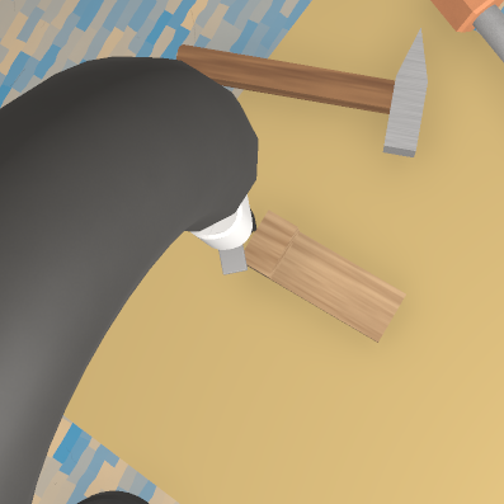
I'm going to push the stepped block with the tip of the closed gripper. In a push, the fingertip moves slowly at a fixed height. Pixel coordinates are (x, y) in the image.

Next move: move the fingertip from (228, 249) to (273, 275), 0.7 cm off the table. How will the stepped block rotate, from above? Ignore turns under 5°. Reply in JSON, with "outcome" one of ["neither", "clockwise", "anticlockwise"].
{"outcome": "anticlockwise"}

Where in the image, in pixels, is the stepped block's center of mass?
(310, 270)
